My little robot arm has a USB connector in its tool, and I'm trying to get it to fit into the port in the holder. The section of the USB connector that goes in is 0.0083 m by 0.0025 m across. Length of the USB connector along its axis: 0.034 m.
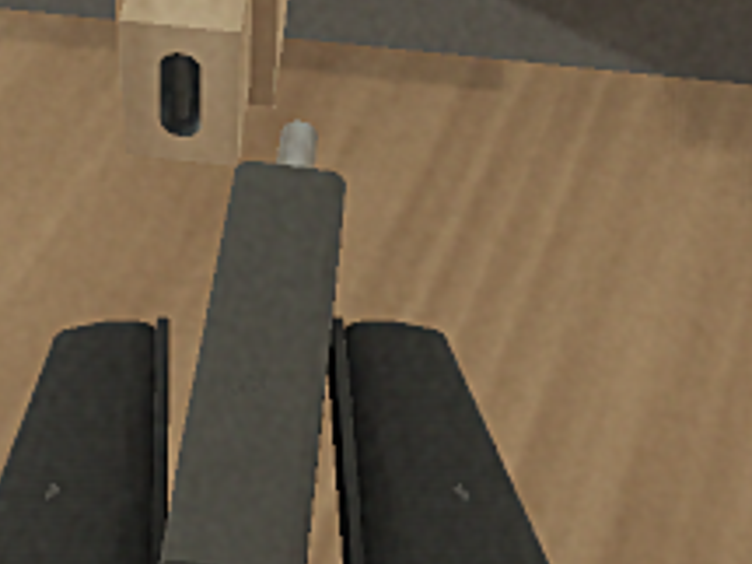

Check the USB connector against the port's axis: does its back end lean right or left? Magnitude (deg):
left, 2 deg

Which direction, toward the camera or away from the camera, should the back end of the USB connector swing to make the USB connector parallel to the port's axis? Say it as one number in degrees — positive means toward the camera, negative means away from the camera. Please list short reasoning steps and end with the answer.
If it were straight, the USB connector would be seen about 51° from end-on
It's seen about 45° from end-on
Its back end leans 51 - 45 = 6° toward the camera, so its leading end points away from the camera
So: -6
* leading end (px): (297, 163)
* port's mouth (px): (180, 96)
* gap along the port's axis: 4.2 mm
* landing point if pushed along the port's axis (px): (302, 117)
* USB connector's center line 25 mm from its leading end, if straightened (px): (259, 510)
